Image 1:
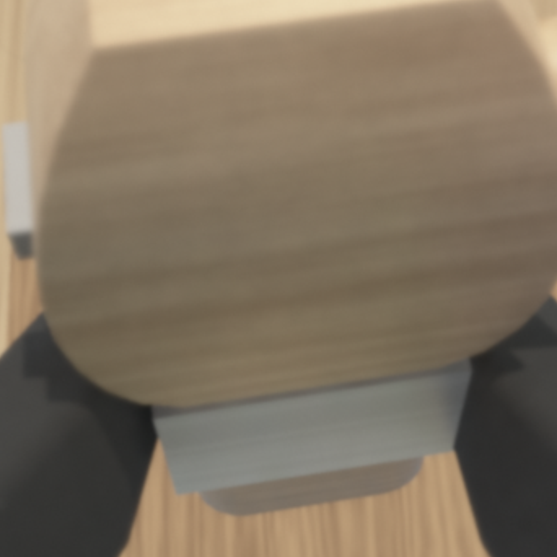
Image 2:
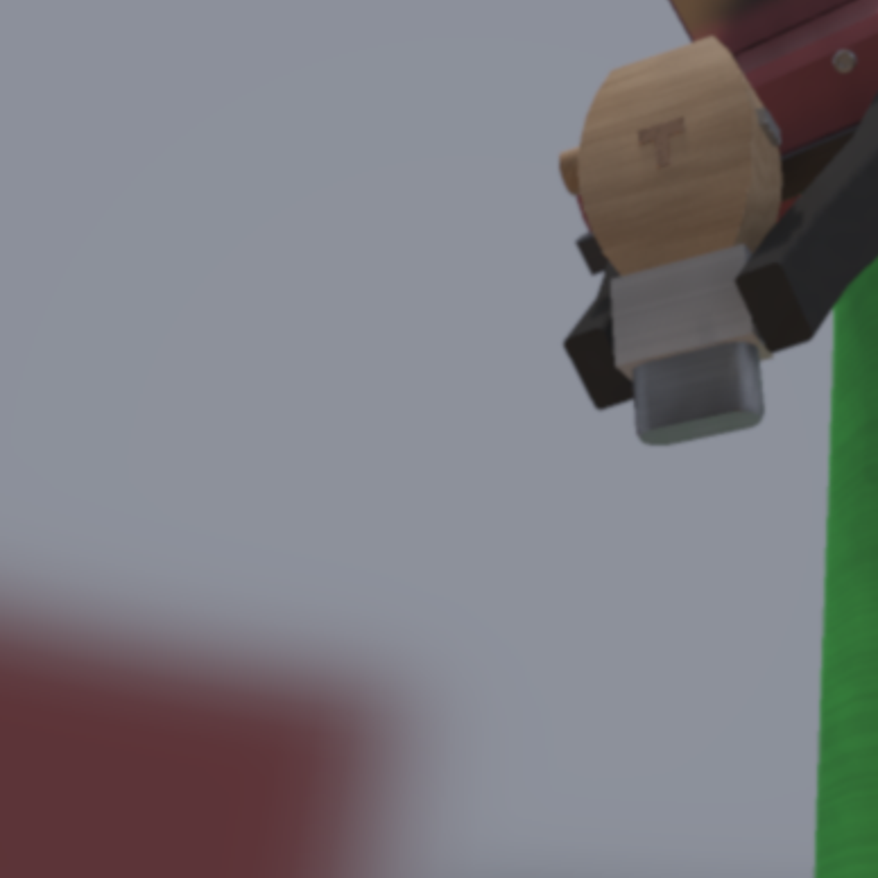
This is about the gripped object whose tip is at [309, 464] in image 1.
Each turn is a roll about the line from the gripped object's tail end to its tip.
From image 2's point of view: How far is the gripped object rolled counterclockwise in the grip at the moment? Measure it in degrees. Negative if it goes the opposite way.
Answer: -9

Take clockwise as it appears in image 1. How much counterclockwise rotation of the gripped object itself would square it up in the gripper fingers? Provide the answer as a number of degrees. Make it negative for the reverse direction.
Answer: -9

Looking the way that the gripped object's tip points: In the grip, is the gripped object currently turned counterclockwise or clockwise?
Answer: Counterclockwise
